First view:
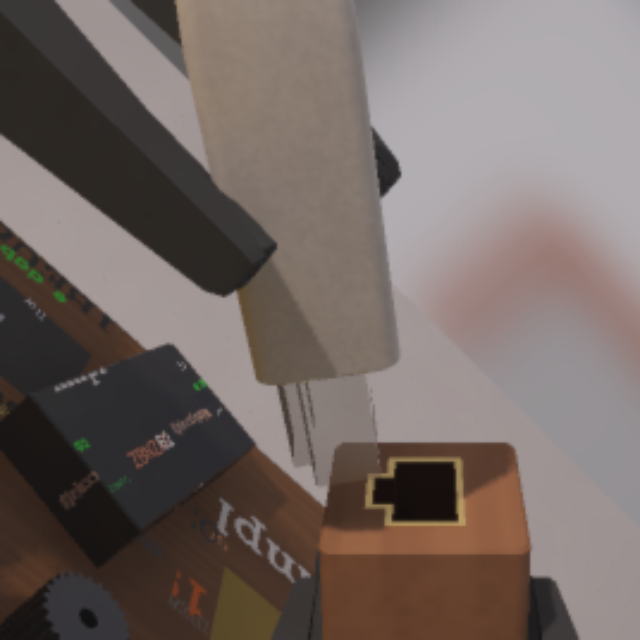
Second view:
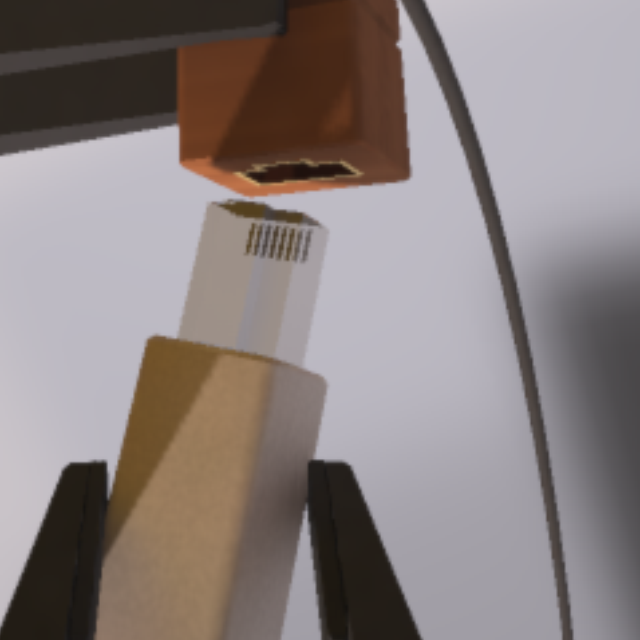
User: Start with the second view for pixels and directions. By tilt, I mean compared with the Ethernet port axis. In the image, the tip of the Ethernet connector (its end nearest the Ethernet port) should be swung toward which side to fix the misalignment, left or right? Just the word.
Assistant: left

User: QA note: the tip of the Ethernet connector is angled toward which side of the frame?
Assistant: Right

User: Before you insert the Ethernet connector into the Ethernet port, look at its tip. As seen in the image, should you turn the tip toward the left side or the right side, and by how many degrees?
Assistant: The left side, 14 degrees

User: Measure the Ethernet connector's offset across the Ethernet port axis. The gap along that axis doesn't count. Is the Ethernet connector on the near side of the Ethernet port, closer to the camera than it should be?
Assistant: Yes

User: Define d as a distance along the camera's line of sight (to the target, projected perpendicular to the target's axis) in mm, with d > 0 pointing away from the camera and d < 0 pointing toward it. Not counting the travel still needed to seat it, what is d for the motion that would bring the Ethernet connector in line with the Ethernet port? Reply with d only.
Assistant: 7.6

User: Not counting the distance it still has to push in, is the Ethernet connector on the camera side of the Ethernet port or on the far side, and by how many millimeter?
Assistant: On the camera side, 7.6 mm.

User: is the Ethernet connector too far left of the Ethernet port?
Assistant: yes
